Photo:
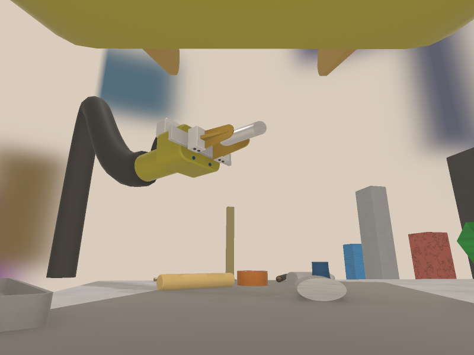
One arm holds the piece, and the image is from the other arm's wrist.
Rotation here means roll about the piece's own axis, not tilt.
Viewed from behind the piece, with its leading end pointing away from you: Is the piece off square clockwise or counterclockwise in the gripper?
clockwise
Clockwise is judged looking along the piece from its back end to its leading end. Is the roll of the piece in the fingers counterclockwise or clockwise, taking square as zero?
clockwise
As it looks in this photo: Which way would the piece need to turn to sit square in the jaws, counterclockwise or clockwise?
clockwise
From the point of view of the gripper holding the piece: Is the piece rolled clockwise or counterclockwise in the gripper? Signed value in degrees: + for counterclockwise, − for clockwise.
-29
